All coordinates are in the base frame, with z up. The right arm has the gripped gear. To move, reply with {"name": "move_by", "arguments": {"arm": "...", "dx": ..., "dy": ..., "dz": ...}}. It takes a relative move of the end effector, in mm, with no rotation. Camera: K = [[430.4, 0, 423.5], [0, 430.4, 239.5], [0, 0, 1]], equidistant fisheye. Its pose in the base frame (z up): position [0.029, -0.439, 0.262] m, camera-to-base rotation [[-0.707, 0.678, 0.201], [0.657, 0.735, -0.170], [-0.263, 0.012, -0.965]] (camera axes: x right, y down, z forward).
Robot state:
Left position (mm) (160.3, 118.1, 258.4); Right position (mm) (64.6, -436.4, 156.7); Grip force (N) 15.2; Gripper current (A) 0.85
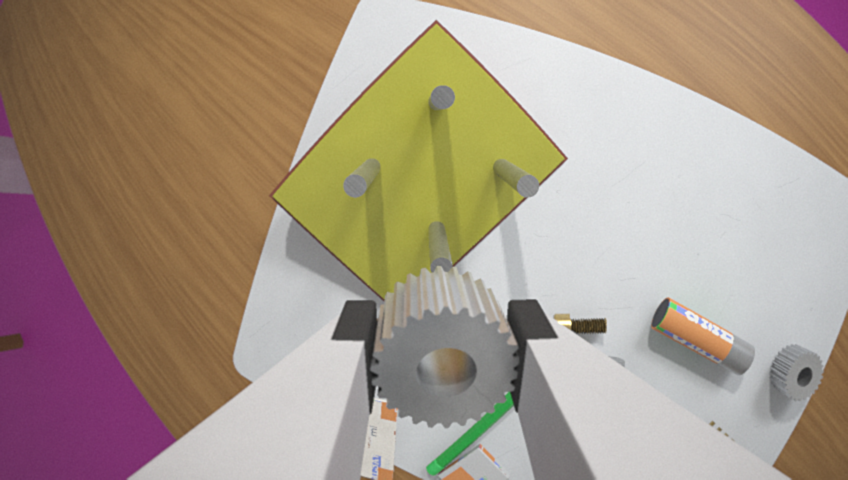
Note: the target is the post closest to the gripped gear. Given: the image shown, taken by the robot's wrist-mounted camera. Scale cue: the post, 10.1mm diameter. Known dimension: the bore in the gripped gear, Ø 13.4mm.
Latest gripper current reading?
0.85 A
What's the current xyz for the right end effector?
(64.6, -436.4, 156.7)
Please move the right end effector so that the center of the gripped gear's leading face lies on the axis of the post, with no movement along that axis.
{"name": "move_by", "arguments": {"arm": "right", "dx": 7.4, "dy": 12.2, "dz": -5.0}}
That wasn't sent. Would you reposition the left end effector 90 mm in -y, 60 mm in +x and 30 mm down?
{"name": "move_by", "arguments": {"arm": "left", "dx": 60.0, "dy": -90.0, "dz": -30.0}}
